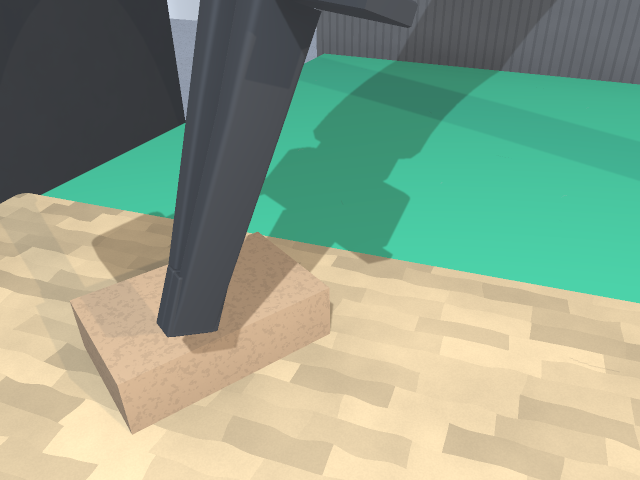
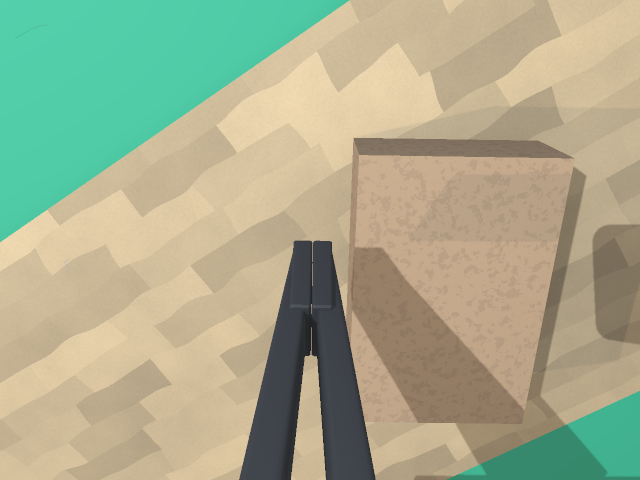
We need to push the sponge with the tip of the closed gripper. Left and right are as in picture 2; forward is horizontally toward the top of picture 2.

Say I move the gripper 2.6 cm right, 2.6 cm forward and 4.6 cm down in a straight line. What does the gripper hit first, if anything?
The sponge
